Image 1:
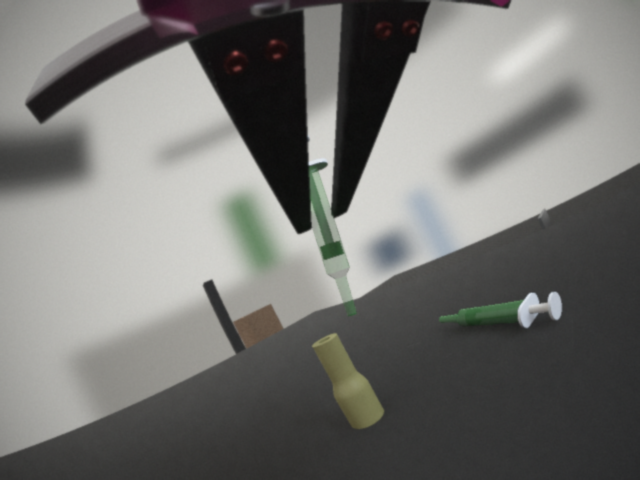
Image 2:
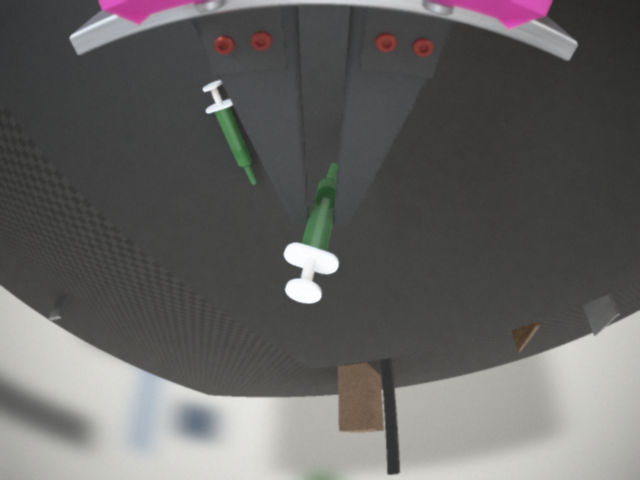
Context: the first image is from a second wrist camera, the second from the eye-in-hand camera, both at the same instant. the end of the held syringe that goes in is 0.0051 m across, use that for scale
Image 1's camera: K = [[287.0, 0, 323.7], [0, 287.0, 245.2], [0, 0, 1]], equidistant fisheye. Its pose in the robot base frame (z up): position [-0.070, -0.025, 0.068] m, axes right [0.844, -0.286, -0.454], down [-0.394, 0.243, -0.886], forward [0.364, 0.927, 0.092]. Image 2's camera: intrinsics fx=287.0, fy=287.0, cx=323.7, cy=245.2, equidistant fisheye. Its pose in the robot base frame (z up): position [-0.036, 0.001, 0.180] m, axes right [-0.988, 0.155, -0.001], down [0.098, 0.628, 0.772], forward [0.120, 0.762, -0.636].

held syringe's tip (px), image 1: (352, 314)
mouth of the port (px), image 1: (324, 340)
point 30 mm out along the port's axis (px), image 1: (292, 278)
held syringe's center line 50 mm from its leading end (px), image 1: (317, 205)
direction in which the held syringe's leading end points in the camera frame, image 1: [0.30, 0.95, -0.07]
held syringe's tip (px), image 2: (334, 165)
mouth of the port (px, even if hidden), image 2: (362, 162)
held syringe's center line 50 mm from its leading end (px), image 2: (319, 227)
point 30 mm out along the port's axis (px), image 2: (368, 196)
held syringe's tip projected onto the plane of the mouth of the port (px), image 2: (334, 161)
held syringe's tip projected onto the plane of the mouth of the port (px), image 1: (356, 322)
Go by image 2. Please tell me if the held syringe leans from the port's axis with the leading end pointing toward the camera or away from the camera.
away
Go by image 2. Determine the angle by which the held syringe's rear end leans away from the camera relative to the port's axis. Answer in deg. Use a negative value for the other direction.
-5
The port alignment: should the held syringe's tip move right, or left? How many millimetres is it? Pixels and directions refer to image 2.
right, 15.7 mm
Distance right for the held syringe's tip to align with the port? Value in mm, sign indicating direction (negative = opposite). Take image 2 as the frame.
15.7
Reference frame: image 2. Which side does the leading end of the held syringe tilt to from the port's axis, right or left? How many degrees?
right, 8 deg
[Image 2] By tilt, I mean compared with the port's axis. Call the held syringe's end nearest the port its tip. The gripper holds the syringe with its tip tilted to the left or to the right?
The tip is tilted to the right.
